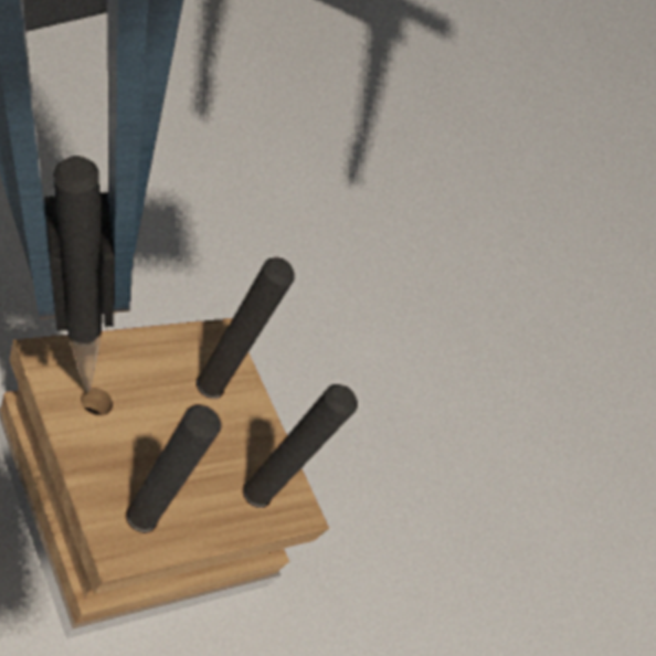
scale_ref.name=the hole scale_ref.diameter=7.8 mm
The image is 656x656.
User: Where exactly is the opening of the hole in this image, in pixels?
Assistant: (97, 401)

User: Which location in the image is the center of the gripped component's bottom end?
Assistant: (87, 389)

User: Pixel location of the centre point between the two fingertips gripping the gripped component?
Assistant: (82, 300)

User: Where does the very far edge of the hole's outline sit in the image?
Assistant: (101, 389)

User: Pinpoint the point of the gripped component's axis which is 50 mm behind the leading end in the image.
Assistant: (77, 201)

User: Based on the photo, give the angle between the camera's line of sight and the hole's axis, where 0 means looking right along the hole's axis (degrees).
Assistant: 40 degrees

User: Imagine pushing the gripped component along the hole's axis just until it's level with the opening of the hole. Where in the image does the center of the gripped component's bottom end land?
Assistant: (86, 393)

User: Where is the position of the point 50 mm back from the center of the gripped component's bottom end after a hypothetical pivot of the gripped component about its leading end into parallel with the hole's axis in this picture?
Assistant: (157, 191)

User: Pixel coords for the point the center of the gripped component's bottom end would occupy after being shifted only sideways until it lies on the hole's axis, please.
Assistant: (98, 398)

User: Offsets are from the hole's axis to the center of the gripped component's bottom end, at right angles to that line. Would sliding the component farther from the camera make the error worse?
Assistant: Yes

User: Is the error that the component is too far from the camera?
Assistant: Yes

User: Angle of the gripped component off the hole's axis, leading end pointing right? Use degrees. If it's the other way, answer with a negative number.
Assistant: 13

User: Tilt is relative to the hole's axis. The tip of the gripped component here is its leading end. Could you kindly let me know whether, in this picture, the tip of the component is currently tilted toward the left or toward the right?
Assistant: The tip is tilted toward the right.

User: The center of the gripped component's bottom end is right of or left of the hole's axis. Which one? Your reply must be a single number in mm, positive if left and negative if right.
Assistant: 3.0

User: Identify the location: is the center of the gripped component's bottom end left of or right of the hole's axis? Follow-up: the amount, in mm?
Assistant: left, 3.0 mm

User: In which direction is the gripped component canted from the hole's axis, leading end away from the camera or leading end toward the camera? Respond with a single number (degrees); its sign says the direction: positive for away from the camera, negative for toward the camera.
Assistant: 9
